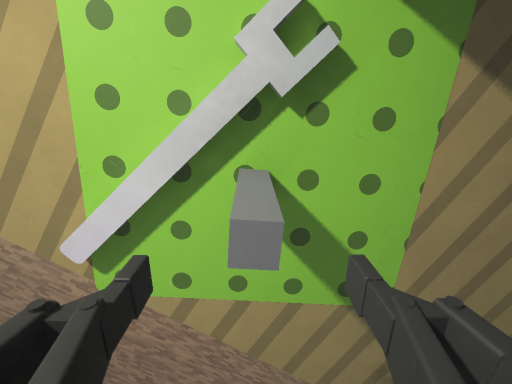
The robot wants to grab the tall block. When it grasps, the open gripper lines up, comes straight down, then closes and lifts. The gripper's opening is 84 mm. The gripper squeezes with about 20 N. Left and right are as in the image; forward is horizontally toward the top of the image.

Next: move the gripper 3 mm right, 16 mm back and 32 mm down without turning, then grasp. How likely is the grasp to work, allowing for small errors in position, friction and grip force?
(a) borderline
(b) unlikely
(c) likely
a
